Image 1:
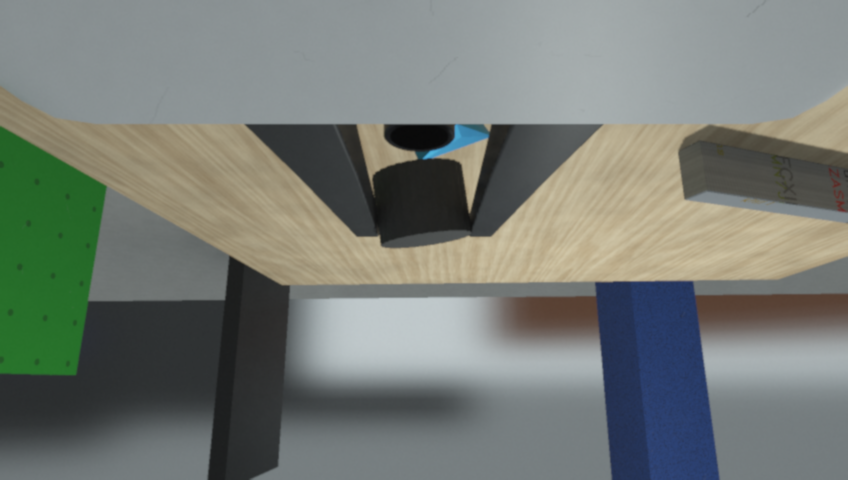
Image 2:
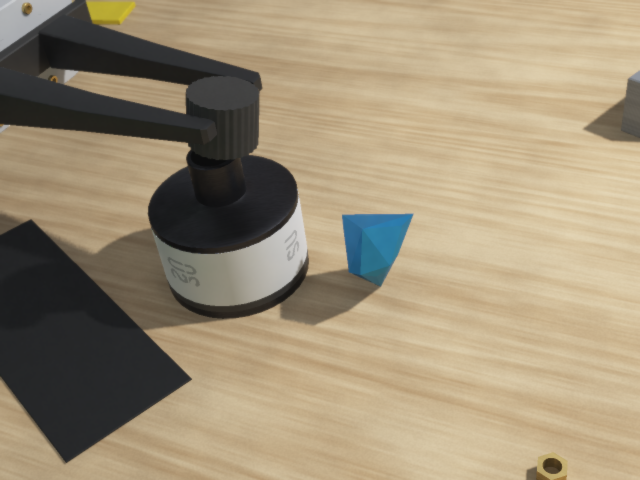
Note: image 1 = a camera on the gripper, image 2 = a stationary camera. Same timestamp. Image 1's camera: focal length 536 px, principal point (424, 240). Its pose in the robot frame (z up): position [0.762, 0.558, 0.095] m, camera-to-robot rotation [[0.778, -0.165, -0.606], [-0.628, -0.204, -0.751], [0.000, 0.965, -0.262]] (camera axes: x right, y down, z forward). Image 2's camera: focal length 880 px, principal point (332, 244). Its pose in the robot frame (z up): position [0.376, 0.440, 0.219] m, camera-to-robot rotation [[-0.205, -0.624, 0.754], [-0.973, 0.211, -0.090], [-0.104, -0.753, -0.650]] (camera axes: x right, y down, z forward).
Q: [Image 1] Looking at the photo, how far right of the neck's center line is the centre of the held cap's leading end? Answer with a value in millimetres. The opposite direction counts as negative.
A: -0.7
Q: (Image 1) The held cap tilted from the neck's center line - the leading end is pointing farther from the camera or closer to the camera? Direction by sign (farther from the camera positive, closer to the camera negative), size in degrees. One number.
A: -7.0
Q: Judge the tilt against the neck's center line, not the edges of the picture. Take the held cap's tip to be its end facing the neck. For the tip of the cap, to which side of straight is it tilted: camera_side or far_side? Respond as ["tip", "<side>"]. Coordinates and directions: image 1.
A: ["tip", "camera_side"]
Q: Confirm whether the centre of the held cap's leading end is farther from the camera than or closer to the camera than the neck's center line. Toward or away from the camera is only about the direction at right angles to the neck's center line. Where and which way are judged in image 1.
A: farther
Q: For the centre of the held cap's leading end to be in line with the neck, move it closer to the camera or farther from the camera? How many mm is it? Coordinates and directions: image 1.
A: 7.4 mm closer
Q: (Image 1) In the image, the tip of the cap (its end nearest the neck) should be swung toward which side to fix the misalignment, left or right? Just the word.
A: right
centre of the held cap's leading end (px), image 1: (416, 172)
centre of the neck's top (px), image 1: (419, 137)
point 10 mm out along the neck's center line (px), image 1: (419, 169)
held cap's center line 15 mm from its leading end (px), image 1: (423, 220)
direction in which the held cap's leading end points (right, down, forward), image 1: [-0.14, -0.98, 0.14]
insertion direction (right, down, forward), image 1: [0.00, -0.97, 0.26]
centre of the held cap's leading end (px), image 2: (223, 141)
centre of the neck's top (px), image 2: (212, 153)
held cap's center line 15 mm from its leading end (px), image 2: (222, 106)
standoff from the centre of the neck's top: 8.0 mm
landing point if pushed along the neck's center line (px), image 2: (226, 158)
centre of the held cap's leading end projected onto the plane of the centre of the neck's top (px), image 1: (417, 148)
